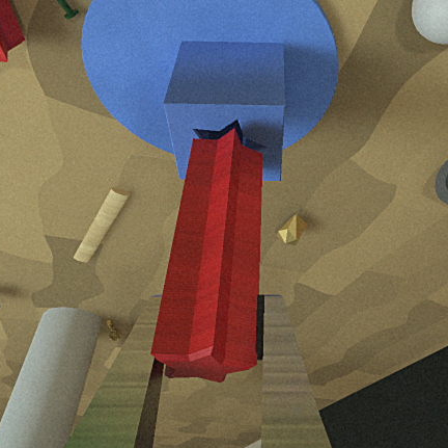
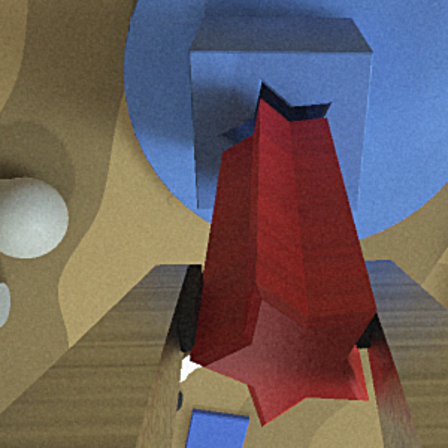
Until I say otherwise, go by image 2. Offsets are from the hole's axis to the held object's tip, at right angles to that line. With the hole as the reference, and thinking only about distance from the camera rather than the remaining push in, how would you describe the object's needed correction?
Closer to the camera
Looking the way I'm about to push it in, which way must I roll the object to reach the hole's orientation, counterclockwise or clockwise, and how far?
Clockwise, 2°.
